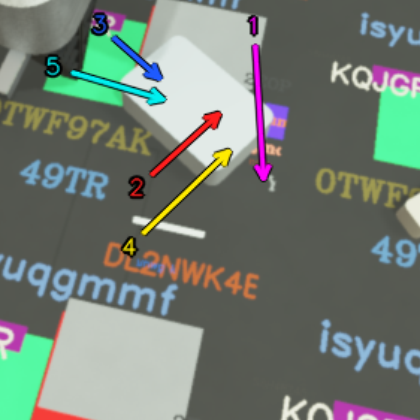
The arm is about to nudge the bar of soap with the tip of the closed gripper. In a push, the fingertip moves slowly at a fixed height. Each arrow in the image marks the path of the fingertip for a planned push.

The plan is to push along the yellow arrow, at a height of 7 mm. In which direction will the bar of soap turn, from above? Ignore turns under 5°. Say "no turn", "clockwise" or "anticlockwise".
anticlockwise
